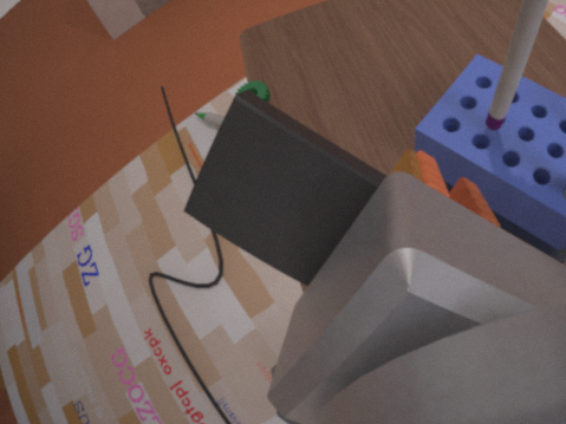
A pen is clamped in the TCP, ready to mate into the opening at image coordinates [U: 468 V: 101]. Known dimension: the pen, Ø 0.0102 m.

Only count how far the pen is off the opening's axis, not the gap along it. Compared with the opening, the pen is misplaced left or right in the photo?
Right
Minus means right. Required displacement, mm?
18 mm
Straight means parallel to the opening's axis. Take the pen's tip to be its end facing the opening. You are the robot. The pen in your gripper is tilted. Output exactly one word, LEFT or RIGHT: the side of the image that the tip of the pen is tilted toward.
LEFT
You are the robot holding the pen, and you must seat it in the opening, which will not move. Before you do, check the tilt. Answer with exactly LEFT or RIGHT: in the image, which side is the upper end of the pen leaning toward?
RIGHT
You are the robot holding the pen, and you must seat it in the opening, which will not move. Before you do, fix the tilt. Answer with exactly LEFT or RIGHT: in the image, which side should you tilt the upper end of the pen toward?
LEFT
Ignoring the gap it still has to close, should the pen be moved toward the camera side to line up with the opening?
No
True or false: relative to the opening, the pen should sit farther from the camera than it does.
True
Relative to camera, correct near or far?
Far
